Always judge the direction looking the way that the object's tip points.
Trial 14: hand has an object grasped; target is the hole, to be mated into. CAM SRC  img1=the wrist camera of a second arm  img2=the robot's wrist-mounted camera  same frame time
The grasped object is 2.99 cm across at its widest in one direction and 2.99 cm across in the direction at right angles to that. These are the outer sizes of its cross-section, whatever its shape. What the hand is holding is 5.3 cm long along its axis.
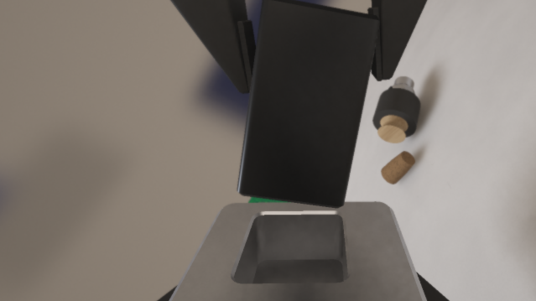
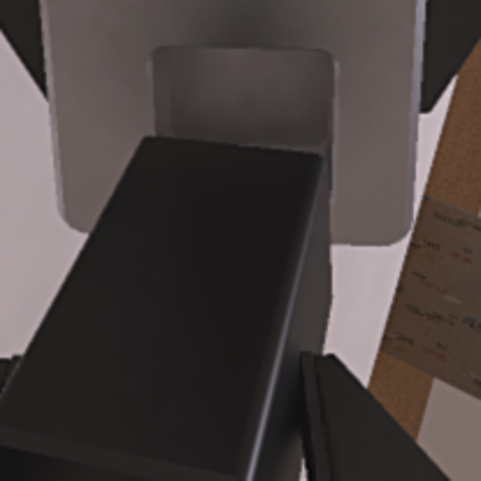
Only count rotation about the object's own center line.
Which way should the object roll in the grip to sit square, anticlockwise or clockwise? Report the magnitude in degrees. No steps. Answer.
4° clockwise

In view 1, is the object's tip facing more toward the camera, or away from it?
away
